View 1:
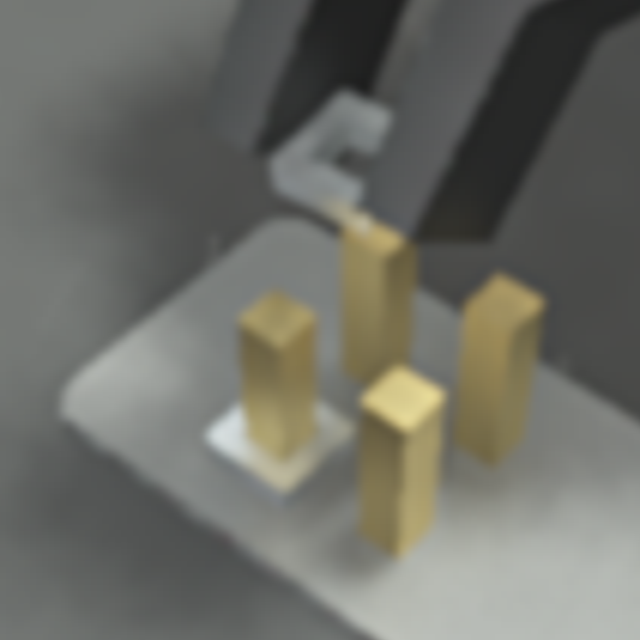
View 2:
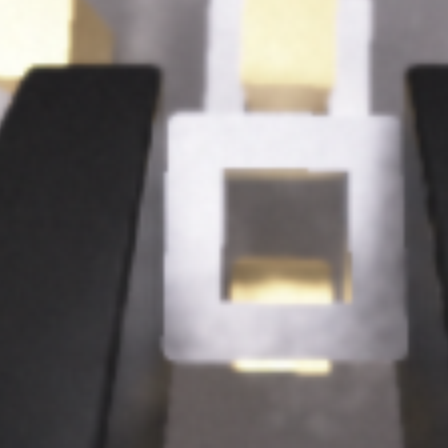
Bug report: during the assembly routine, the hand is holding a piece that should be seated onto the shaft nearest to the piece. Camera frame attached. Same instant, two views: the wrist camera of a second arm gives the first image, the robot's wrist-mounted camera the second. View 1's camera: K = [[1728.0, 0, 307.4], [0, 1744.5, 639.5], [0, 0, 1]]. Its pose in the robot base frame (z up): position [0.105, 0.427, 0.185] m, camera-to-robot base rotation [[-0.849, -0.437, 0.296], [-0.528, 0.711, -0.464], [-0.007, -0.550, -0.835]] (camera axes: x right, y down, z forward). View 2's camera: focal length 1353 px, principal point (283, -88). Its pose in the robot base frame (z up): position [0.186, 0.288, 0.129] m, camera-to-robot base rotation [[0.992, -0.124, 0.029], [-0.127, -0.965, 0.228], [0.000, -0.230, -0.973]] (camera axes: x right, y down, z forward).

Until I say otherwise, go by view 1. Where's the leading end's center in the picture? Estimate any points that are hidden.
(356, 176)
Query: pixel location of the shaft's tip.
(380, 229)
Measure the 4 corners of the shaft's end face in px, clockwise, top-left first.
(342, 231), (377, 202), (419, 227), (384, 257)
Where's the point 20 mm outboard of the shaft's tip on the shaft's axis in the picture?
(385, 102)
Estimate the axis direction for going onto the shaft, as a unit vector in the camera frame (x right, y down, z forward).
[0.01, 0.55, 0.83]
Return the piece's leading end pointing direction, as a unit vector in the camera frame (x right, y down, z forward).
[0.12, 0.52, 0.85]
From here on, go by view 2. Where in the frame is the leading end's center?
(281, 240)
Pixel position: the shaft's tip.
(280, 316)
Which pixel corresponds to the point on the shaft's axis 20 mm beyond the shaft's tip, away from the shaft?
(279, 337)
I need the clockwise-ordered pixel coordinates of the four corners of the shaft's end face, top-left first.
(233, 263), (331, 266), (328, 370), (229, 366)
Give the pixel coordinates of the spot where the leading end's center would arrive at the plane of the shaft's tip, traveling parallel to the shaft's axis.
(281, 239)
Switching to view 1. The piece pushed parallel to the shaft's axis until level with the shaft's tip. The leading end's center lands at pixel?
(354, 252)
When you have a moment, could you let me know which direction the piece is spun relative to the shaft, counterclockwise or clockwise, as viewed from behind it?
Counterclockwise
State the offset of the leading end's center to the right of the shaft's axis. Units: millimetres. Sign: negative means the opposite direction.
-3.2
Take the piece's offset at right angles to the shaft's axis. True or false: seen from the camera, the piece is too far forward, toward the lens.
True
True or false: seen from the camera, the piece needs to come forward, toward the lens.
False
